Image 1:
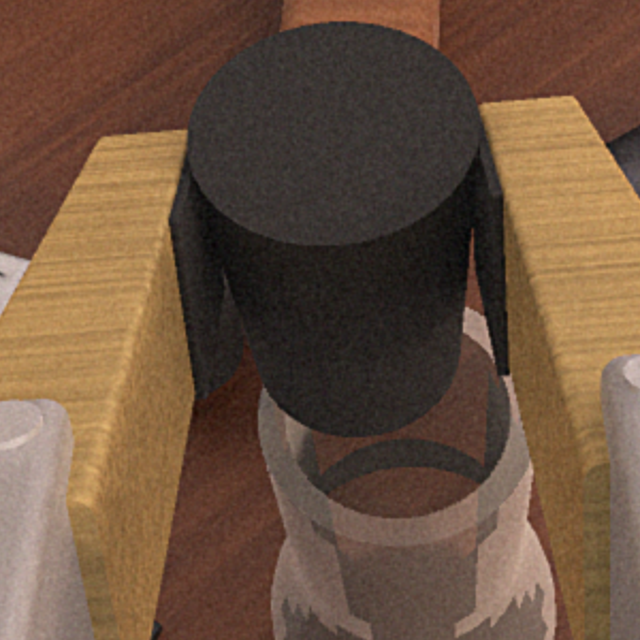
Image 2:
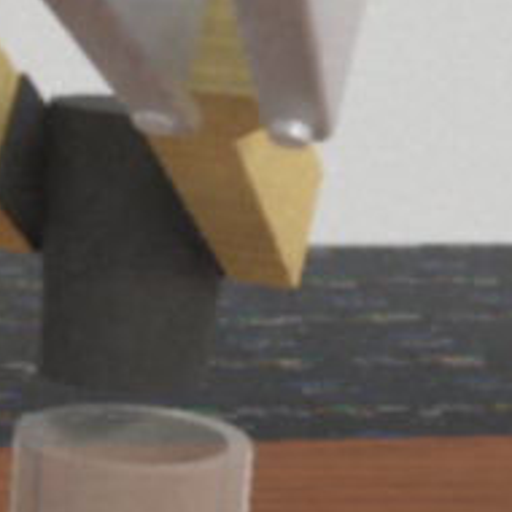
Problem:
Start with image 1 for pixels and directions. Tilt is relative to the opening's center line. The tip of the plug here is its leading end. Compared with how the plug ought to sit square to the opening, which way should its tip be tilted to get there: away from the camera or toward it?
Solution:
Away from the camera

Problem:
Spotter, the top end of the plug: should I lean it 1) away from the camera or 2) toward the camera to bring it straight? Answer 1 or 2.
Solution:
2

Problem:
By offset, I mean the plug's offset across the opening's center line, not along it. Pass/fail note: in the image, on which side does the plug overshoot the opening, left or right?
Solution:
Left

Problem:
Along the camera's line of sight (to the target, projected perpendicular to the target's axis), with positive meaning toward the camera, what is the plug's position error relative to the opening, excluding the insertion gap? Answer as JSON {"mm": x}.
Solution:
{"mm": -5.1}

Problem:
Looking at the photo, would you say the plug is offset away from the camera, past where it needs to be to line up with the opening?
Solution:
Yes
